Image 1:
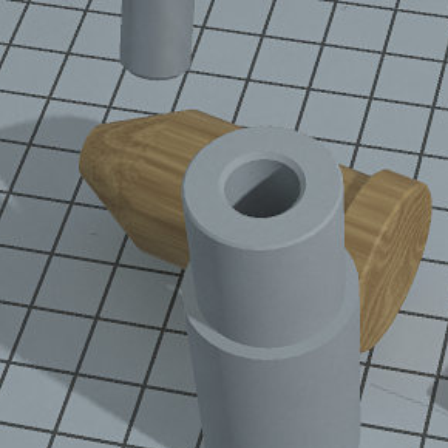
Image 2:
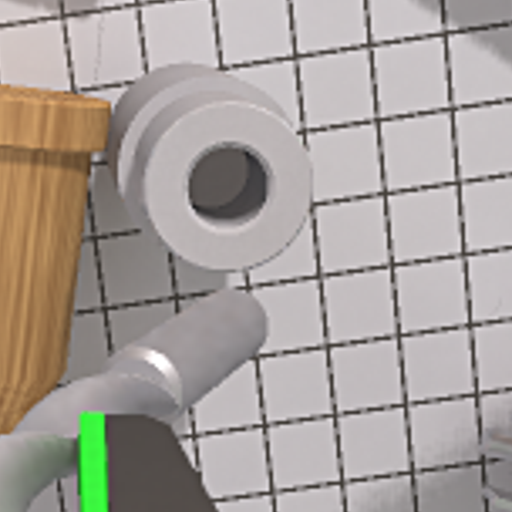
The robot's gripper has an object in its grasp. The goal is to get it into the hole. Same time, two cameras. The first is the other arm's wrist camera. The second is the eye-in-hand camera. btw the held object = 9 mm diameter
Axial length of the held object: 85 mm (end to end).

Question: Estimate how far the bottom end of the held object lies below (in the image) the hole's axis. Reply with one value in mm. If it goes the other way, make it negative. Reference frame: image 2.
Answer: 14.2
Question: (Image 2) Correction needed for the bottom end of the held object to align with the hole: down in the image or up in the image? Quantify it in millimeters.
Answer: Up, 14.2 mm
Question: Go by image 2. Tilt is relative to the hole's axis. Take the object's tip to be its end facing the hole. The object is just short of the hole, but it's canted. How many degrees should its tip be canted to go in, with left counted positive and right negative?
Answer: +21°
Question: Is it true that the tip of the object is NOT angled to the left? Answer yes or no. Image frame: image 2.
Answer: yes
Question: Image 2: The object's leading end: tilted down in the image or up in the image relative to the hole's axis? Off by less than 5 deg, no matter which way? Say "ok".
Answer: ok
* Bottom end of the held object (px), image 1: (154, 67)
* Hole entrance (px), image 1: (262, 184)
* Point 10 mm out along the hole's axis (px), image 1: (258, 132)
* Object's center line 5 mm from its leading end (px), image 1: (156, 31)
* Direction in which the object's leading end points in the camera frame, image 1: [-0.11, 0.79, 0.61]
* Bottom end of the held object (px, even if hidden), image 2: (232, 324)
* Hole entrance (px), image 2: (228, 188)
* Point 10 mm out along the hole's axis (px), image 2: (238, 198)
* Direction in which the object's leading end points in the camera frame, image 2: [0.37, -0.23, 0.90]
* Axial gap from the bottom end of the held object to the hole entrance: 15.8 mm
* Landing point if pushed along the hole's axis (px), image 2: (218, 300)
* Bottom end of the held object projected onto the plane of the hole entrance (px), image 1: (167, 151)
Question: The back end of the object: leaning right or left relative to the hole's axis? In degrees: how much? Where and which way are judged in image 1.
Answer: Right, 10 deg
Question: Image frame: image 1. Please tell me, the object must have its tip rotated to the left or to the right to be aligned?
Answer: To the right.
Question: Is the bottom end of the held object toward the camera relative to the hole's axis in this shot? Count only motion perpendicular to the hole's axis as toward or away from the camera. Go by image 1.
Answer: No
